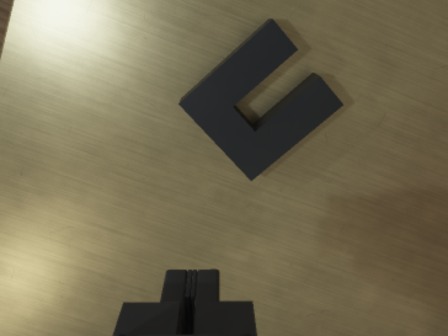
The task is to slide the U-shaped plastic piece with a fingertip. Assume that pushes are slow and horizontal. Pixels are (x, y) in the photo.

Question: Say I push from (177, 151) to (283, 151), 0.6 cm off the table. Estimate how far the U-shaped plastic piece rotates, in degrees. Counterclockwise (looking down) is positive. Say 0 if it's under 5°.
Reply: 35
